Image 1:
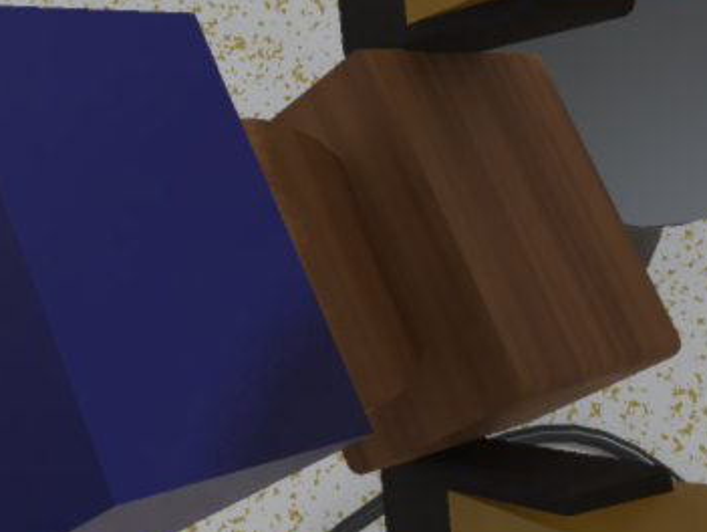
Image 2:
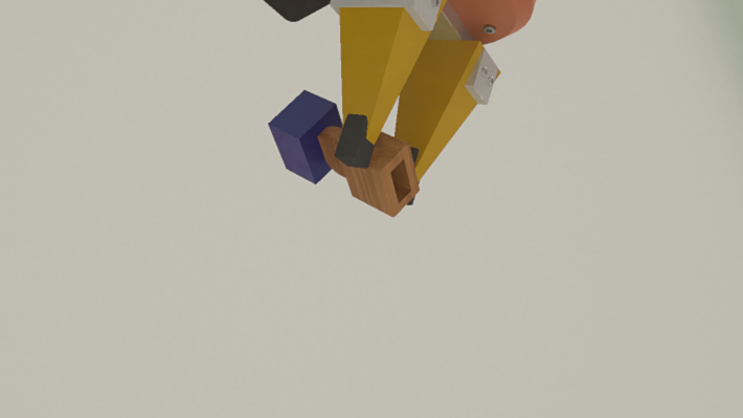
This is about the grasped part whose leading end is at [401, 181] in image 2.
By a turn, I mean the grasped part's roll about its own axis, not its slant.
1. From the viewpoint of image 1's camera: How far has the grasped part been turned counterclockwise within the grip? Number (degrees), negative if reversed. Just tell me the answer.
24
